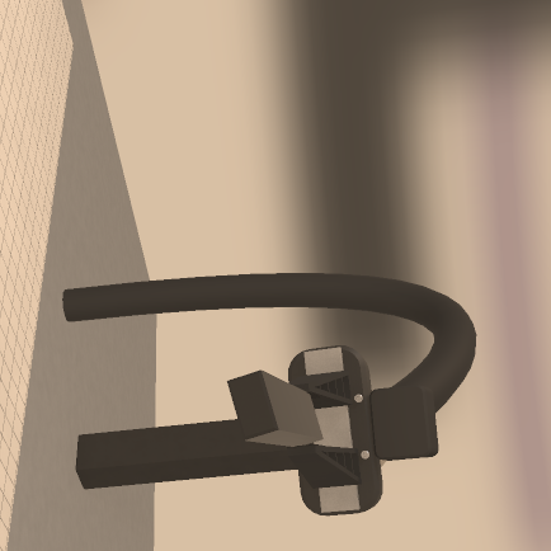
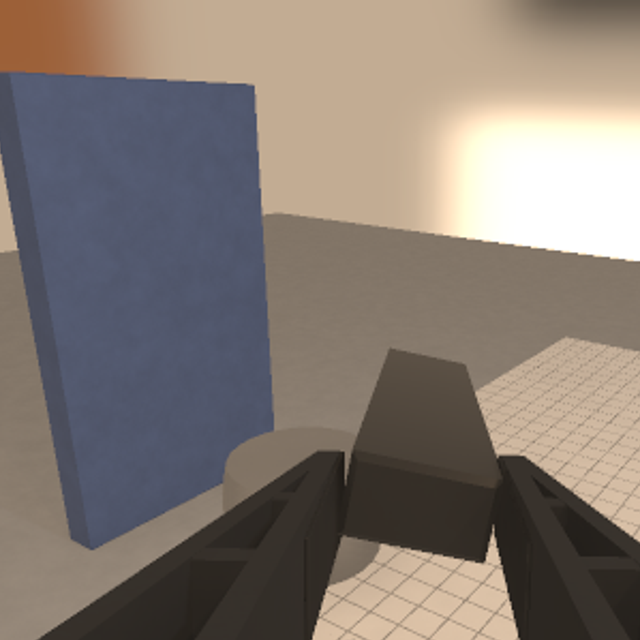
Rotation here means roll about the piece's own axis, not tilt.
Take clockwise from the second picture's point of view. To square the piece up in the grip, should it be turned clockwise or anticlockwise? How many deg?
anticlockwise, 11 deg
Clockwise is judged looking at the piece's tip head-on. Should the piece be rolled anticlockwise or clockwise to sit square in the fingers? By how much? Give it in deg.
clockwise, 11 deg
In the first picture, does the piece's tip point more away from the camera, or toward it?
toward
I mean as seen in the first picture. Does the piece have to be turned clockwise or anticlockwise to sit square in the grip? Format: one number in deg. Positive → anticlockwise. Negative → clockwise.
-11
